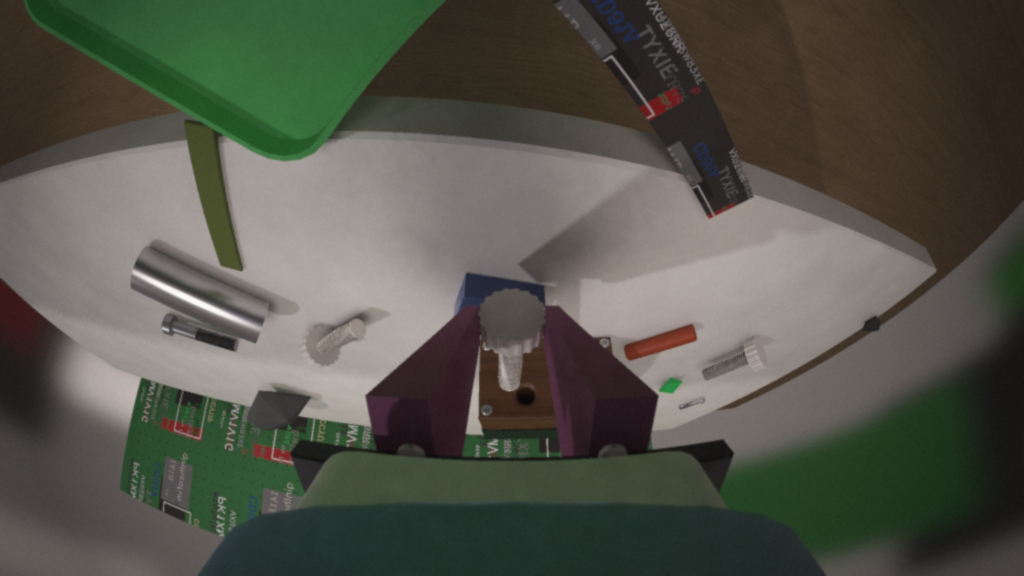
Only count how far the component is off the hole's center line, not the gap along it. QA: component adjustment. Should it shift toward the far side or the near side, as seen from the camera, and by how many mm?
Far side, 3 mm
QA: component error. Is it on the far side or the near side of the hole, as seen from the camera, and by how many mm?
Near side, 3 mm
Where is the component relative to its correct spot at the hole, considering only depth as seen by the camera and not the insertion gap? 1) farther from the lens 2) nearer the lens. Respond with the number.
2
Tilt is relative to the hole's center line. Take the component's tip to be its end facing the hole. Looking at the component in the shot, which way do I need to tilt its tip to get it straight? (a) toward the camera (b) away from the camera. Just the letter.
b
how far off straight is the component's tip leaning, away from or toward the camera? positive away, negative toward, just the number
-11°
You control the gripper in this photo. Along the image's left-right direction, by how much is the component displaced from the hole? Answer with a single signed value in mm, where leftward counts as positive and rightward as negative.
+10 mm
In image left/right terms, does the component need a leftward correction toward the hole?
No
